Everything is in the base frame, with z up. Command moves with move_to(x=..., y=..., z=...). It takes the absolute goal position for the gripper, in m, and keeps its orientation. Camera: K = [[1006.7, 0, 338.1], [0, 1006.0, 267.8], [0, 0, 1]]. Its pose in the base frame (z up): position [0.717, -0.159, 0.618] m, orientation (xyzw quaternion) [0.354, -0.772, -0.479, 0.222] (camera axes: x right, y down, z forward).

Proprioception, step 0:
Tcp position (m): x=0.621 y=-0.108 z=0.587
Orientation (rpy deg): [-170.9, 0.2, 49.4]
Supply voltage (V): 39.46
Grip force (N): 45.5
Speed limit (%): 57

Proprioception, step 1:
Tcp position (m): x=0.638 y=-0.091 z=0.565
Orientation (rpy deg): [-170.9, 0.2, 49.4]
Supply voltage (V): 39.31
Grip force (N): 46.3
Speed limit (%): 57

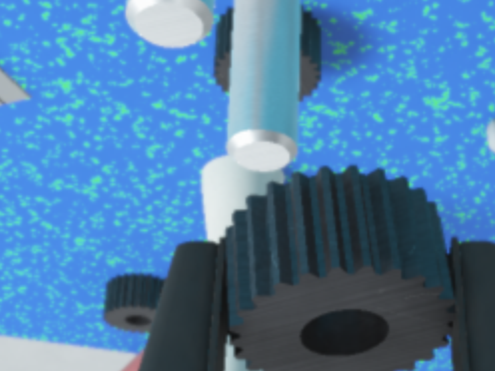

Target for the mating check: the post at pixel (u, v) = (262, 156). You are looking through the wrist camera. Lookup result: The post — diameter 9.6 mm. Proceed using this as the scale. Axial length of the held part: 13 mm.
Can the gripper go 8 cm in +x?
move_to(x=0.718, y=-0.091, z=0.565)
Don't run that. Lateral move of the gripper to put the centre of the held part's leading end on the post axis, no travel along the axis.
move_to(x=0.636, y=-0.076, z=0.565)
